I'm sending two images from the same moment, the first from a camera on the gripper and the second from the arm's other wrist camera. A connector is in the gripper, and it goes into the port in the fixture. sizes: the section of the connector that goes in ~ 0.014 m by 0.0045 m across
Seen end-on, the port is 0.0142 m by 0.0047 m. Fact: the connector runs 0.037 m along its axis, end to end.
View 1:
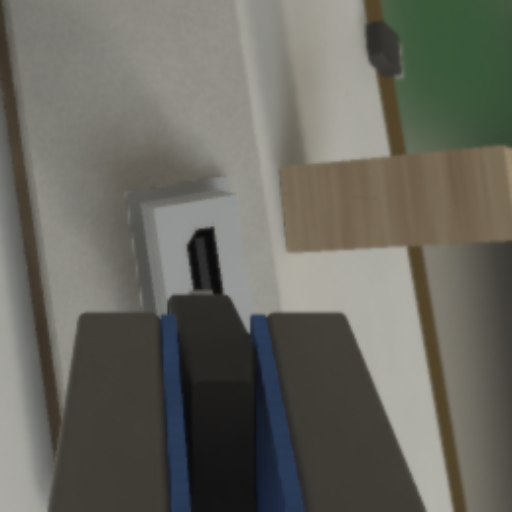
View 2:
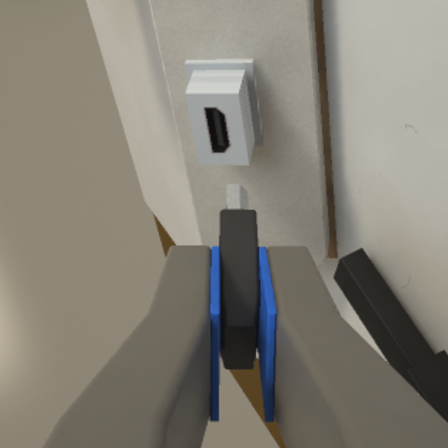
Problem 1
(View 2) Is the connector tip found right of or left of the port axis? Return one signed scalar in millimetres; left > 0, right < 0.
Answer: -8.7

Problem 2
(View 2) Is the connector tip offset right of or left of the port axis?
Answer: Right

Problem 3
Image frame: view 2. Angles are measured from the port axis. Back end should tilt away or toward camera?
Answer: away

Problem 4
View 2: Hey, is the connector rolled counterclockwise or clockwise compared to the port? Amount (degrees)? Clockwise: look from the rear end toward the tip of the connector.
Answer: Clockwise, 8.3°

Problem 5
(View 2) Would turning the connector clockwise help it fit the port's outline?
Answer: No.

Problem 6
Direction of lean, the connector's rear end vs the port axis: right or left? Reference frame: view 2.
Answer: Right

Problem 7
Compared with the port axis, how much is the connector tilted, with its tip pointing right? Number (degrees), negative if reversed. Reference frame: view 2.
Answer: -9.8

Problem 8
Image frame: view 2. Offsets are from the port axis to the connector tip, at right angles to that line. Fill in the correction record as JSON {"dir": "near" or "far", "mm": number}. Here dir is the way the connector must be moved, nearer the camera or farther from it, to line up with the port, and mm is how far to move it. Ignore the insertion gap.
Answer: {"dir": "far", "mm": 5.6}

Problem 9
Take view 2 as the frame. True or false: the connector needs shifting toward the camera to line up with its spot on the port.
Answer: False
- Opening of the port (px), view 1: x=206, y=275
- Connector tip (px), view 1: x=193, y=347
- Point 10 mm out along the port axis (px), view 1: x=224, y=285
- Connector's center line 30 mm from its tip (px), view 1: x=216, y=428
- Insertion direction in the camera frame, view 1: [-0.18, 0.06, 0.98]
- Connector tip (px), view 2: x=236, y=207
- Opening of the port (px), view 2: x=217, y=130
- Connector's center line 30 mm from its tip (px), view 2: x=239, y=318
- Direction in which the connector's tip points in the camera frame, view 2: [0.00, -0.62, 0.78]
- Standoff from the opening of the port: 29.8 mm
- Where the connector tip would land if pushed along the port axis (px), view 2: x=256, y=122
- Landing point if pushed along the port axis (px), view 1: x=144, y=303

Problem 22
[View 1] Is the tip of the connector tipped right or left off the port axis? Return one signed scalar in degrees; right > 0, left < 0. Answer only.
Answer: +10.3
